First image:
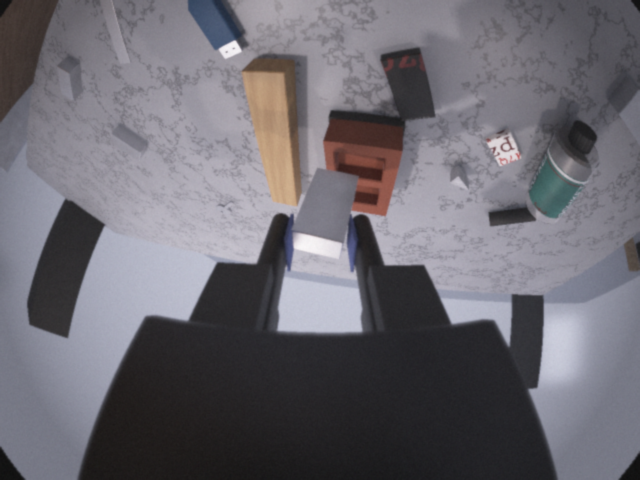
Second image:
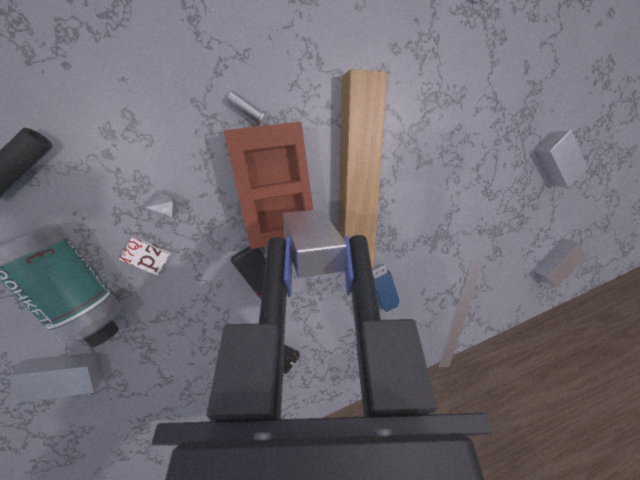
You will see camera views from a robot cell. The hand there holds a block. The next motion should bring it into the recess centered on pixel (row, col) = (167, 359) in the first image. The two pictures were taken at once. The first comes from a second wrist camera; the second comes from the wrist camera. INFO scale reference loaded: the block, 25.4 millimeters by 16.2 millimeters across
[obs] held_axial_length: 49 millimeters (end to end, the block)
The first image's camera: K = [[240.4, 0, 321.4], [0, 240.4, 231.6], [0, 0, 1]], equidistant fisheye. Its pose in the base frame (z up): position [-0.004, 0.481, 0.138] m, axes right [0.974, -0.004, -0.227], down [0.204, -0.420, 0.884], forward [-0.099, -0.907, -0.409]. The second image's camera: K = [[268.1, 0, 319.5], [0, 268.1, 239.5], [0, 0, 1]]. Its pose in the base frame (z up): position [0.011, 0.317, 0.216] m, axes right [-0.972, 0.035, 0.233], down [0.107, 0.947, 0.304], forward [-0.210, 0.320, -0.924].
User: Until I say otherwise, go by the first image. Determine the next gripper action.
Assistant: Tilt the block's rear end 10.3° away from the camera, pivoting on its leading end. Roll it 5.6° counterclockwise, as seen from its rear end. Move the block 12 mm right. Then slide it straight in.
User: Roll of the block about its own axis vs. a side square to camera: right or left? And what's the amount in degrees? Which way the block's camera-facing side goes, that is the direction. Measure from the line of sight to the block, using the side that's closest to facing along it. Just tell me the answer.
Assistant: left, 7.5°
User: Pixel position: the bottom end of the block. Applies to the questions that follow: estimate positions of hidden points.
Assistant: (336, 181)
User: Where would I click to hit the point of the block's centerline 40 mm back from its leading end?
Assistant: (320, 232)
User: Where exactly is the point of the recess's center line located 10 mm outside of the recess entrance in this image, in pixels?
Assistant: (356, 179)
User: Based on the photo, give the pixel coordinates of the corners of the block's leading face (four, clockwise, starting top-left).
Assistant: (318, 167), (357, 176), (354, 193), (317, 185)
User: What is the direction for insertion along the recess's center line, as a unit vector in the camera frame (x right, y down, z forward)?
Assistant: [0.23, -0.88, 0.41]
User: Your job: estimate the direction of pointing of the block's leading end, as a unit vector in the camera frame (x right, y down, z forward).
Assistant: [0.24, -0.79, 0.56]
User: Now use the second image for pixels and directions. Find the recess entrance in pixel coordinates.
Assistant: (281, 213)
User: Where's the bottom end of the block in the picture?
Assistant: (302, 222)
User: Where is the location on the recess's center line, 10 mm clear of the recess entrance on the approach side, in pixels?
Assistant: (283, 217)
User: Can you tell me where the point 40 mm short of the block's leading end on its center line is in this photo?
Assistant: (318, 253)
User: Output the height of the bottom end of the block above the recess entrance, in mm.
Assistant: 17 mm
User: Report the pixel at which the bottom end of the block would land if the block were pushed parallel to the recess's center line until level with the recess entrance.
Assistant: (298, 216)
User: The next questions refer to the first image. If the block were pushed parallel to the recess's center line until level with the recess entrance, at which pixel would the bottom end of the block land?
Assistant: (341, 161)
